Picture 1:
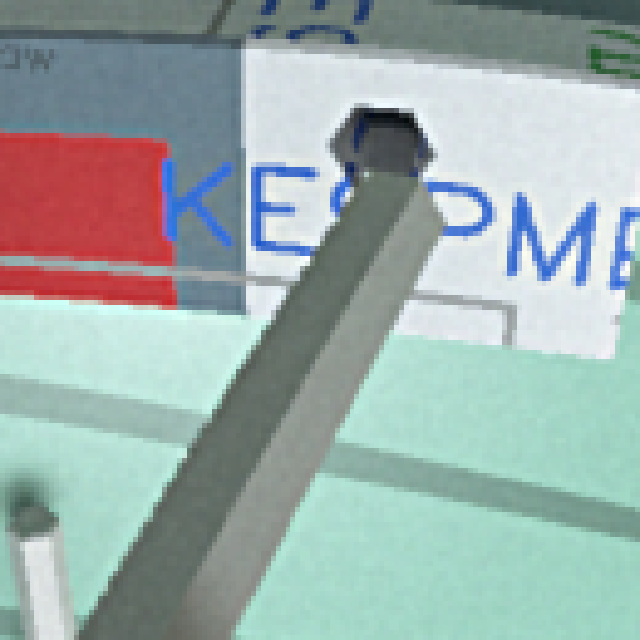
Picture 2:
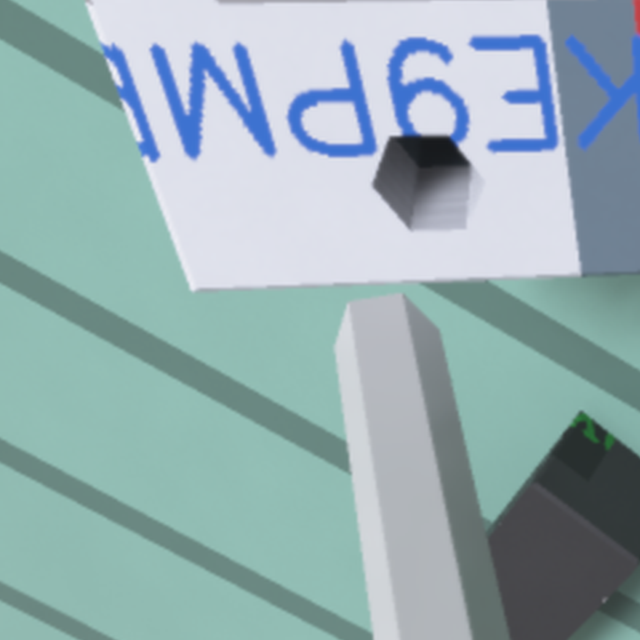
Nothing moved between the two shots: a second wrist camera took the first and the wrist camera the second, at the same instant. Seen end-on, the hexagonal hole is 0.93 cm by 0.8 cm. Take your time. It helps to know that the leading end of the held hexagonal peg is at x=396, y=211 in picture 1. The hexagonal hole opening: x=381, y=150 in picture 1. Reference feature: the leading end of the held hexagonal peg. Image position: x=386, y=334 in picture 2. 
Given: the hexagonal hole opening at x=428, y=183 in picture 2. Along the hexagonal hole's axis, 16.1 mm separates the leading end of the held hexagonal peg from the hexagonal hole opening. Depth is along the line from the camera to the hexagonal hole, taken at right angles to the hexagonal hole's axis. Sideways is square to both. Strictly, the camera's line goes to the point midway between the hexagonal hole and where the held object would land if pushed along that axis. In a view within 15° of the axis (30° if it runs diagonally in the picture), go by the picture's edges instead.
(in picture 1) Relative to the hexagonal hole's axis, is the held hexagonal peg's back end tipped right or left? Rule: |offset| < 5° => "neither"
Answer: Left

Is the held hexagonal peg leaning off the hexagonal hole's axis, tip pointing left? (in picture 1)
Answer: No

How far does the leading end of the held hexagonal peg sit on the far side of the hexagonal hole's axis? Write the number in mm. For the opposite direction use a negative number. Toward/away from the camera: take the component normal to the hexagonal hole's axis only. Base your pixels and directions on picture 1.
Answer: -4.4

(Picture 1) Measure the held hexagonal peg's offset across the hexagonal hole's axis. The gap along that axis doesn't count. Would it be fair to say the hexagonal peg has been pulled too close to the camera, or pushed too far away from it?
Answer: pulled

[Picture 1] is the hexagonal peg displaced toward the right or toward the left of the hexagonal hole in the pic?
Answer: toward the right

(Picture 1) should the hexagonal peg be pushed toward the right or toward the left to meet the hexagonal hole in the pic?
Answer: toward the left

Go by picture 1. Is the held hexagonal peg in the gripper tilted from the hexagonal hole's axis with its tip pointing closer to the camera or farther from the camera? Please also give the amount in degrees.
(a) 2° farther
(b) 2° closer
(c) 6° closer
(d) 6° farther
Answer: b

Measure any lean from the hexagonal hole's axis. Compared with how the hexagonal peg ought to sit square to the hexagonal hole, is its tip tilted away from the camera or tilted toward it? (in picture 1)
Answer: Toward it
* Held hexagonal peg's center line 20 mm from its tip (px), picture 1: x=304, y=369
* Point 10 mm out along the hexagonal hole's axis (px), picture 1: x=364, y=210
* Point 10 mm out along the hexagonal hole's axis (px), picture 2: x=421, y=245
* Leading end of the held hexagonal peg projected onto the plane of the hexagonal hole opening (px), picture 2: x=401, y=230
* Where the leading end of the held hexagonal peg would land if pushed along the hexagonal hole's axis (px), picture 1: x=421, y=112

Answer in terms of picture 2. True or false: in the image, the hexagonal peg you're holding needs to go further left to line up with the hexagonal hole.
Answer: False

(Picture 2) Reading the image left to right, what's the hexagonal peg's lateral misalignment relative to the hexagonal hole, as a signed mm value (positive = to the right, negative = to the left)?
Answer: -1.7 mm
